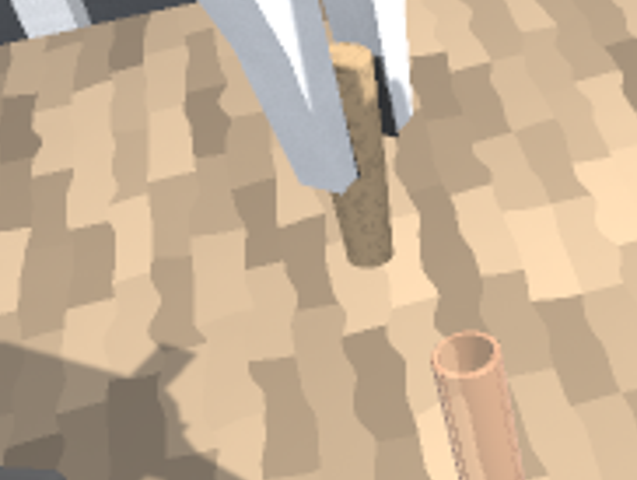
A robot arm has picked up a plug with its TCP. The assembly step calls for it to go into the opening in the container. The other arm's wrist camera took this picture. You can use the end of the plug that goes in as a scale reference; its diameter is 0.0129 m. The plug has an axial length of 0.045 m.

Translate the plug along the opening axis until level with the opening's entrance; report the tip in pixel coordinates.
[392, 339]
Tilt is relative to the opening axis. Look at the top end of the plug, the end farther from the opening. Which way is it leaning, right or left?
Right
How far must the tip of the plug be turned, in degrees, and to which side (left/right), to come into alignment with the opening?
4 degrees, right
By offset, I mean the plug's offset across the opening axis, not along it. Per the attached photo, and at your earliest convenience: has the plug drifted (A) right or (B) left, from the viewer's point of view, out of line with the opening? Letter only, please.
B
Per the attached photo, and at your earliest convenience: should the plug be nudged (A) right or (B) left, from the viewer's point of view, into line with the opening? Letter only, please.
A
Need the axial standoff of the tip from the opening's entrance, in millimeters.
24.7 mm
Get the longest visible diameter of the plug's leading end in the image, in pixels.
46 px
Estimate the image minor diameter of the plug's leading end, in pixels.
25 px
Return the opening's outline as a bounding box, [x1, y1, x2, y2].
[437, 334, 493, 372]
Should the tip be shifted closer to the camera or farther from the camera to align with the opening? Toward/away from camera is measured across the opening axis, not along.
Closer
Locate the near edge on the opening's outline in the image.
[470, 371]
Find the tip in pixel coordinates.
[370, 255]
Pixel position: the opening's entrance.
[465, 353]
